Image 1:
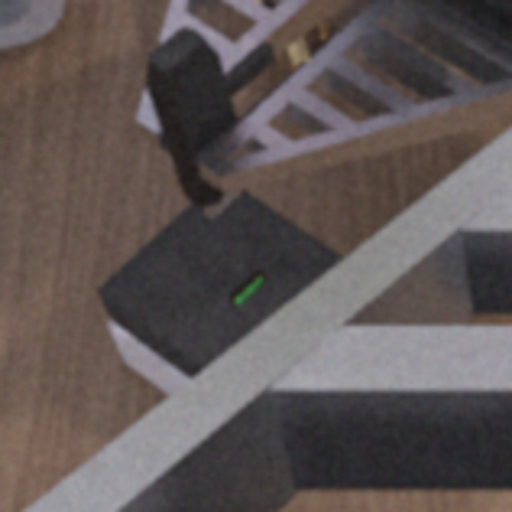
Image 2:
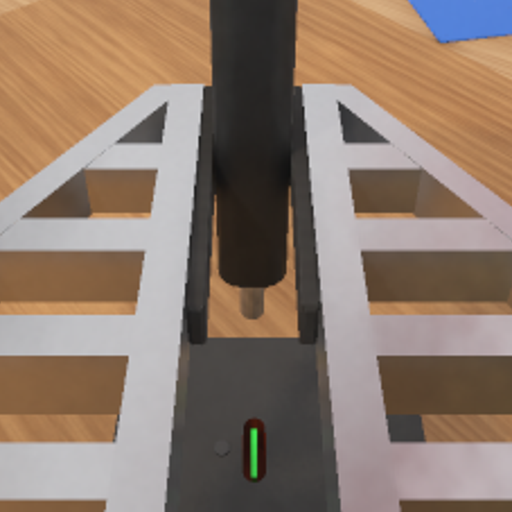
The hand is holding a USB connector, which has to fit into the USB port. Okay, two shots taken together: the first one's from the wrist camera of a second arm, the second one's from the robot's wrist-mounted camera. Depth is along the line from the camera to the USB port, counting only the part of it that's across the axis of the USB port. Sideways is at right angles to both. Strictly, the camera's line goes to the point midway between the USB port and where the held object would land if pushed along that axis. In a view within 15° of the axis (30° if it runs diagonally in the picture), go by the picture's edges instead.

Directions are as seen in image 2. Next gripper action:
It's lined up and straight, so slide it straight in.
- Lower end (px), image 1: x=224, y=201
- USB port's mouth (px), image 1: x=248, y=288
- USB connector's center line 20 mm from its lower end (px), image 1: x=204, y=139
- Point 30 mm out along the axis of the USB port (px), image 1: x=224, y=206
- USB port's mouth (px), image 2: x=254, y=449
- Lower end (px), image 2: x=252, y=289
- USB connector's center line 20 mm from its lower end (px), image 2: x=252, y=147
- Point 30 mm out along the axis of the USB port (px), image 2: x=254, y=301
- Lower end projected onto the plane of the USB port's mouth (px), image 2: x=252, y=449
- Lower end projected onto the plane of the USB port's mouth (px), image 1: x=249, y=288
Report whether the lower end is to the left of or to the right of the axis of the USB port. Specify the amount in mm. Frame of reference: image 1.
0.1 mm right
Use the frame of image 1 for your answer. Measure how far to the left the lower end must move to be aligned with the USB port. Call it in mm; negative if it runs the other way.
0.1
